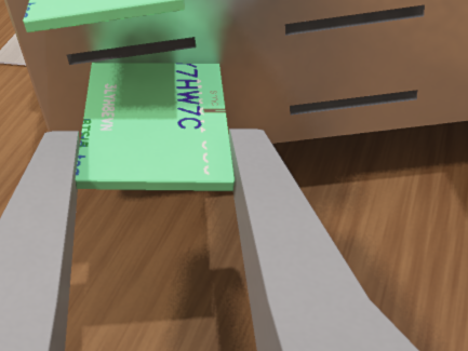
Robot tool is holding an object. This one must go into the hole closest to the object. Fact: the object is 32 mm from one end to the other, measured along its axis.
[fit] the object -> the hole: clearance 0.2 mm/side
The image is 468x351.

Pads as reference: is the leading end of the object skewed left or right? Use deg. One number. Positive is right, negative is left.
2

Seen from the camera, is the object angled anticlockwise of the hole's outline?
No

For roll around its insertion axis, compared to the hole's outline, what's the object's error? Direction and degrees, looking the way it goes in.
Clockwise 10°

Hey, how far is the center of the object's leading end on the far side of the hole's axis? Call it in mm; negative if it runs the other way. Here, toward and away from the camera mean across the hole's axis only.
3.4
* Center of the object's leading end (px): (155, 67)
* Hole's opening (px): (130, 51)
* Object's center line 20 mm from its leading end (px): (154, 134)
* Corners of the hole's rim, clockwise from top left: (66, 54), (194, 36), (196, 47), (69, 65)

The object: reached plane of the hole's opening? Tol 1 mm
Yes
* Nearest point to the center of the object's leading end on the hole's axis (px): (130, 51)
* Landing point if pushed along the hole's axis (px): (155, 66)
